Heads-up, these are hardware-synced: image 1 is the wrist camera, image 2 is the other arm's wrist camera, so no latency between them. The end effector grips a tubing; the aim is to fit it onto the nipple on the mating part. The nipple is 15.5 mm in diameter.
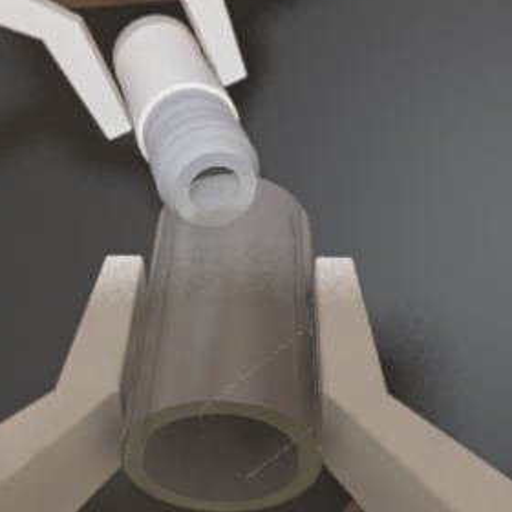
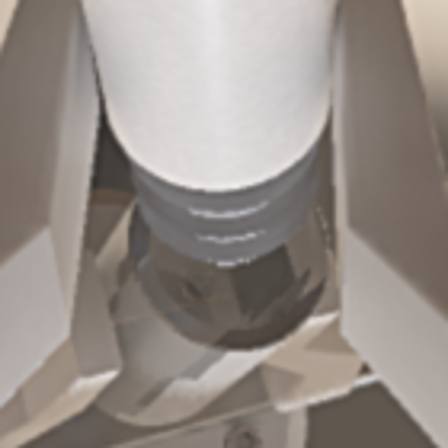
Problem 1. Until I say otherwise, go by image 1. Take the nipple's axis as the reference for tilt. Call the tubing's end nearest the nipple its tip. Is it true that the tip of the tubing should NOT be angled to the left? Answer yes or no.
no
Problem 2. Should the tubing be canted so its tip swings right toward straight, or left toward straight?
Left
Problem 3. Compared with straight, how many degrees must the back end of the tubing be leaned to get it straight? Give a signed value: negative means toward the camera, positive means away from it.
-4°
